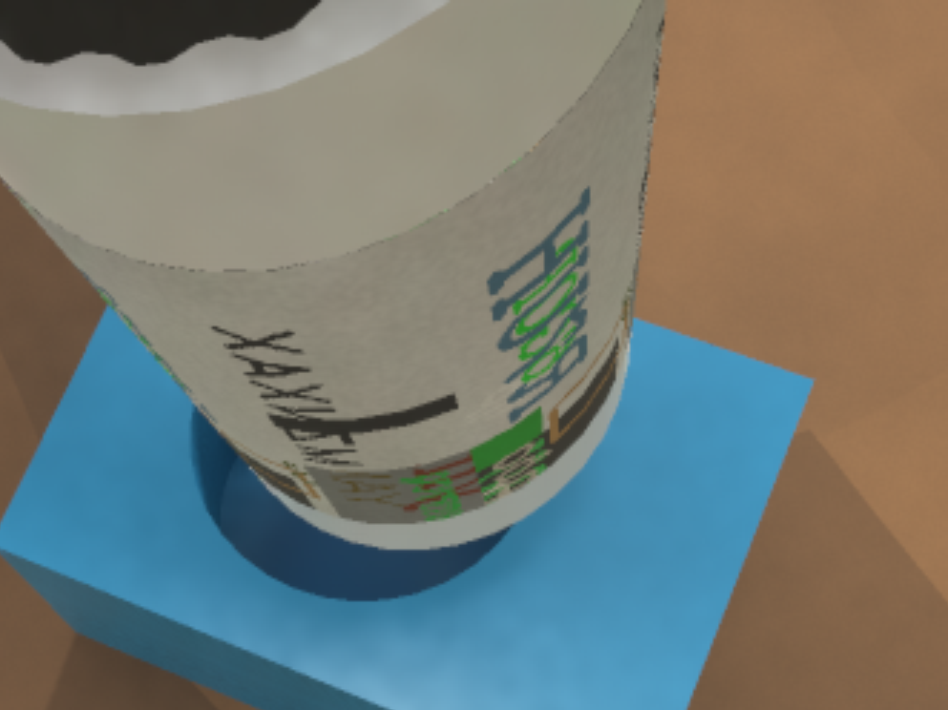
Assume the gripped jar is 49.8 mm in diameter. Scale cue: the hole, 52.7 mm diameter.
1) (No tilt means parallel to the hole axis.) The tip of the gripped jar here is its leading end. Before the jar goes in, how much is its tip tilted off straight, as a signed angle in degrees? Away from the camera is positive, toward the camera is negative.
+4°

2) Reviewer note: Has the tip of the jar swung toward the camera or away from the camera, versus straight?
The tip has swung 4° away from the camera.

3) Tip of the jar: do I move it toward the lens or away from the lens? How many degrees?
Toward the lens, 4°

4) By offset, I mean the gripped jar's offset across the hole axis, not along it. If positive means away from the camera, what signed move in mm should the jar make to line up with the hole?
+2.6 mm

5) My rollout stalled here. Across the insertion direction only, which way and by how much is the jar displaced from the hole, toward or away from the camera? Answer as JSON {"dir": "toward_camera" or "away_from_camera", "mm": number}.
{"dir": "toward_camera", "mm": 2.6}

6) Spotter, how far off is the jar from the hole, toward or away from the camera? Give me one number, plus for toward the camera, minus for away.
+2.6 mm

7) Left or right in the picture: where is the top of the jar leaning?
Left

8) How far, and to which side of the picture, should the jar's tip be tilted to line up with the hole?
9° to the left

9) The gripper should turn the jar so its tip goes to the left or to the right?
So the tip goes to the left.

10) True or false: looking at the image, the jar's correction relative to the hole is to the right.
False

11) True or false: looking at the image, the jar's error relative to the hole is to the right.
True

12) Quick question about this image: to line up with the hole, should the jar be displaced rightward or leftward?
It should be displaced leftward.
